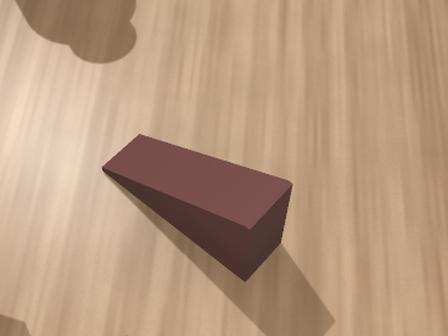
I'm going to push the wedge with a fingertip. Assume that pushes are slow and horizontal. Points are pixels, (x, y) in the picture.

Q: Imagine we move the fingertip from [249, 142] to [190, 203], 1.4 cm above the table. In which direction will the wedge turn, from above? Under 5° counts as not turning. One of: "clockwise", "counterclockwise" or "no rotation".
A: counterclockwise
